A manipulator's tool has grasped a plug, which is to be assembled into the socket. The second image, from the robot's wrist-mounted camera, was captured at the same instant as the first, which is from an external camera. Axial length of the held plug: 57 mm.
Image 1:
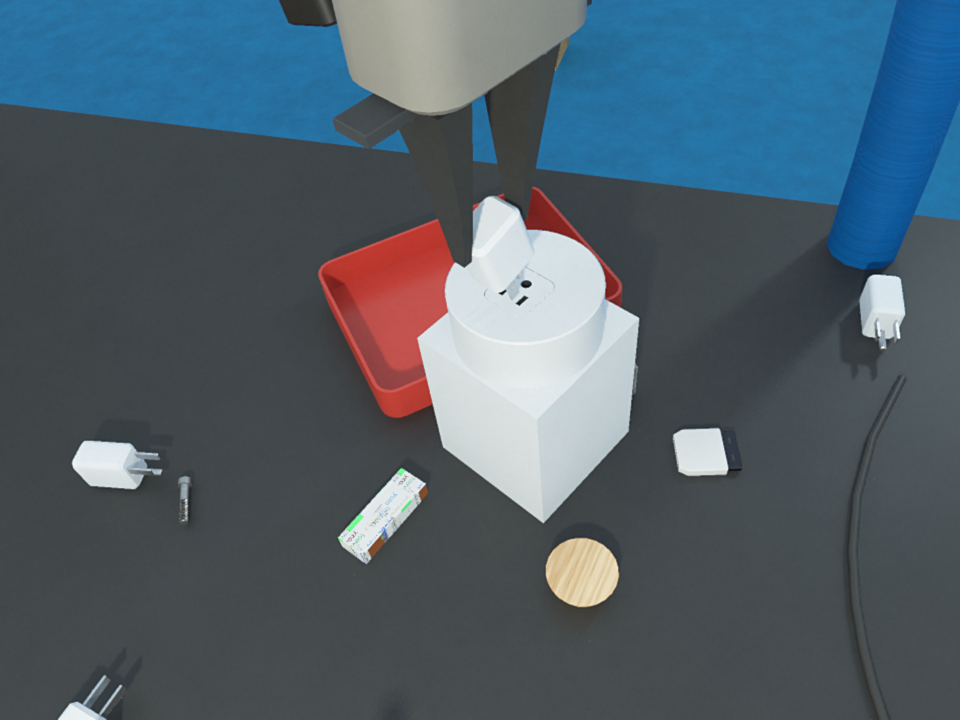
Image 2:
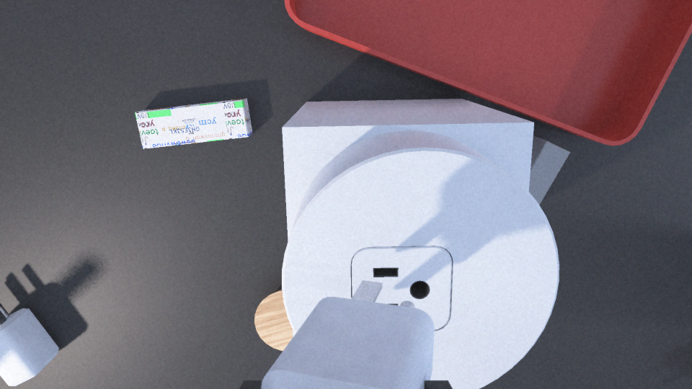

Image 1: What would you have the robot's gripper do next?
Swing the plug's back end 11 deg right and 12 deg to the far side, pivoting on its tip. Shift the plug 3 mm right and 4 mm to the far side. Then push it straight in.
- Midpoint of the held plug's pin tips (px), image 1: (512, 283)
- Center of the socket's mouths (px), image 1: (519, 290)
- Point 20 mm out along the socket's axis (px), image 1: (517, 264)
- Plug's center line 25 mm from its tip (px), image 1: (501, 258)
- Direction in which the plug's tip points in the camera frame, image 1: [0.28, 0.43, 0.86]
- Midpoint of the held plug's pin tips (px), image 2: (388, 304)
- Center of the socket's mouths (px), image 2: (401, 290)
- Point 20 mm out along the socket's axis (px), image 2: (409, 321)
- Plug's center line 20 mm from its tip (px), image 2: (373, 338)
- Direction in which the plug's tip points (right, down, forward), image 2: [0.28, -0.26, 0.92]
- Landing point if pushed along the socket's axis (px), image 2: (386, 290)
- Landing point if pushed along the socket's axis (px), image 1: (513, 295)

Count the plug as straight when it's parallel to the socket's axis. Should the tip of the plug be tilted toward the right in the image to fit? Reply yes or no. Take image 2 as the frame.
no
